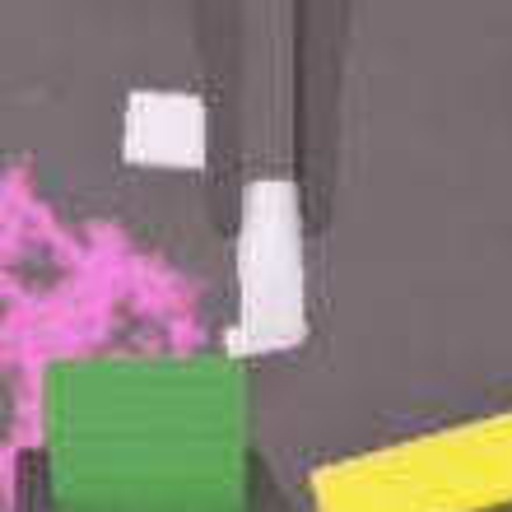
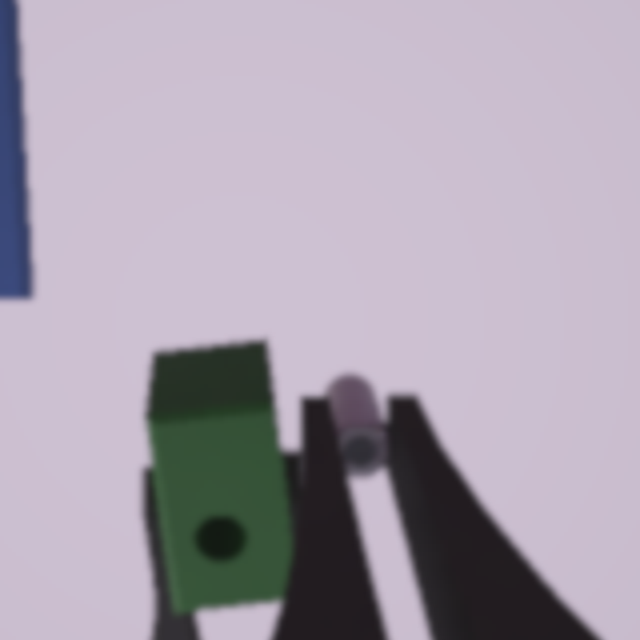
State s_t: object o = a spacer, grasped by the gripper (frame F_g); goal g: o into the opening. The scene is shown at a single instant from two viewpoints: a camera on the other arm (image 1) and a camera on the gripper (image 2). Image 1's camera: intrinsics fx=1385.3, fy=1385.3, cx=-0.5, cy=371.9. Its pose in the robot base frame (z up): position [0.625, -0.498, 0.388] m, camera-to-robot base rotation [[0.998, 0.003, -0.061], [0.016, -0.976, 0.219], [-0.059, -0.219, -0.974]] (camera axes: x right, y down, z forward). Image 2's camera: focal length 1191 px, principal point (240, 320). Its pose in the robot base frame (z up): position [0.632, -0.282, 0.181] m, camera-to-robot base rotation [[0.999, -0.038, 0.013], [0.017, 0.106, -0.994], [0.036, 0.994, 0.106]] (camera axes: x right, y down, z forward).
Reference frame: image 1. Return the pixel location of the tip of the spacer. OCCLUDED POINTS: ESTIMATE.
(273, 338)
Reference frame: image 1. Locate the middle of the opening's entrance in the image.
(127, 356)
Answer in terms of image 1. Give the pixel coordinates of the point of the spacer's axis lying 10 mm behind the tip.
(270, 261)
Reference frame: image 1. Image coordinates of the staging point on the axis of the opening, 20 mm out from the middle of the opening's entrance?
(127, 180)
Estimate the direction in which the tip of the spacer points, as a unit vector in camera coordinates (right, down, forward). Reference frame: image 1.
[0.03, 1.00, -0.05]
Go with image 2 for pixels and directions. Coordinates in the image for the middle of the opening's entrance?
(220, 538)
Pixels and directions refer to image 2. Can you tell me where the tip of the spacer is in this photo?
(349, 399)
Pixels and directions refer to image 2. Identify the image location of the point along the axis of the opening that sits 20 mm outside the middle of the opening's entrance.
(222, 610)
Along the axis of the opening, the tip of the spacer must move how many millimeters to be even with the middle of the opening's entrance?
2.5 mm
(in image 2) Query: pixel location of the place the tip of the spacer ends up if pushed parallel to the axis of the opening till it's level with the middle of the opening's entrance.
(347, 392)
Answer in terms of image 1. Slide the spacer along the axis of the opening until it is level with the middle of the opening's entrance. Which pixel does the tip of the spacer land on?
(273, 358)
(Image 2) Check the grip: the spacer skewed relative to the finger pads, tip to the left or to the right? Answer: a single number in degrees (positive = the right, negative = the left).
2
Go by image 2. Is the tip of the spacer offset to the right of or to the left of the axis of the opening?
Right
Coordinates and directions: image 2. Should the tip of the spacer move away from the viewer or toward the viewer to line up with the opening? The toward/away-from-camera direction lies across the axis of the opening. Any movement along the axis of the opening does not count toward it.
Away
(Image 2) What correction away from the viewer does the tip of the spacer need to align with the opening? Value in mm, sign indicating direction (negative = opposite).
21.6
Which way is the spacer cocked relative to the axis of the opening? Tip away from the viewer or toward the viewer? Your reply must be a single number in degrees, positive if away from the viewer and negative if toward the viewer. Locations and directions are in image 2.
3
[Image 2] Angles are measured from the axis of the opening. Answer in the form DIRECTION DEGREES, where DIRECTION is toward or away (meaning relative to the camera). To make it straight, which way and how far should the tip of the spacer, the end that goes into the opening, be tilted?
toward 3
